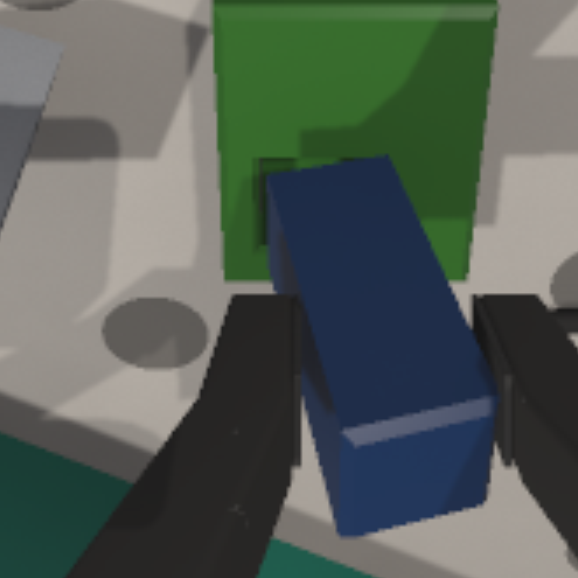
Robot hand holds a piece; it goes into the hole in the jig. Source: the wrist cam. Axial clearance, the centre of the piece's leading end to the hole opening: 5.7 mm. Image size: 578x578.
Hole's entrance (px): x=318, y=207
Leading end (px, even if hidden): x=325, y=206
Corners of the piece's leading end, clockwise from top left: x=273, y=174, x=377, y=156, x=374, y=236, x=274, y=254
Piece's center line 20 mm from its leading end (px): x=366, y=320
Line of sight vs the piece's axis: 46.5°
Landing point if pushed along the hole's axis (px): x=324, y=177
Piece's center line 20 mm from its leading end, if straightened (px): x=330, y=326
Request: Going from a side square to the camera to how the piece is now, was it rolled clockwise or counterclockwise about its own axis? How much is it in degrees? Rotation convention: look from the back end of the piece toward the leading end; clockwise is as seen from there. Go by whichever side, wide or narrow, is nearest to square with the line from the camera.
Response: 15.4° clockwise
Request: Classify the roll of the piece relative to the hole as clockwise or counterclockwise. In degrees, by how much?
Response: 0.0°
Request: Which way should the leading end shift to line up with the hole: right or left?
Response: Left
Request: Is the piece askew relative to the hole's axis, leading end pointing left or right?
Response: Left
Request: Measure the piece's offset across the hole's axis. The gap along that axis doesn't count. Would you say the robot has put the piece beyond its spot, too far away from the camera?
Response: No
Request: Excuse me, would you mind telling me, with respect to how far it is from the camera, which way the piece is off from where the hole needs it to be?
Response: Too near the camera
